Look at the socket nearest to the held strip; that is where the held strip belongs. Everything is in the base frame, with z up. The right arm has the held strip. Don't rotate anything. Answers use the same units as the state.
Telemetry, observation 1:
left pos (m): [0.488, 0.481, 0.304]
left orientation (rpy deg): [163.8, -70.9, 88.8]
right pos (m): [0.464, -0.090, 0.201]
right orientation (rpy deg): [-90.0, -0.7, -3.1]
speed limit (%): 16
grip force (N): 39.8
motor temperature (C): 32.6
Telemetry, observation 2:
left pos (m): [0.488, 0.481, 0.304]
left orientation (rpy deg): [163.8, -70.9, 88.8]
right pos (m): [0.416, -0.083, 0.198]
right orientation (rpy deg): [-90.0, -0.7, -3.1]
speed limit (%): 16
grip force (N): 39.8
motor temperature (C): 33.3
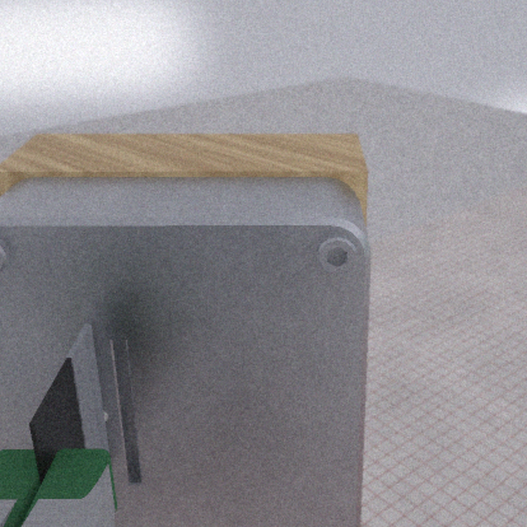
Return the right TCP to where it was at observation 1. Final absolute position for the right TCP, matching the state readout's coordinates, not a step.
[0.464, -0.090, 0.201]
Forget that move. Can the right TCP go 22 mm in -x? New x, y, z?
[0.394, -0.083, 0.198]
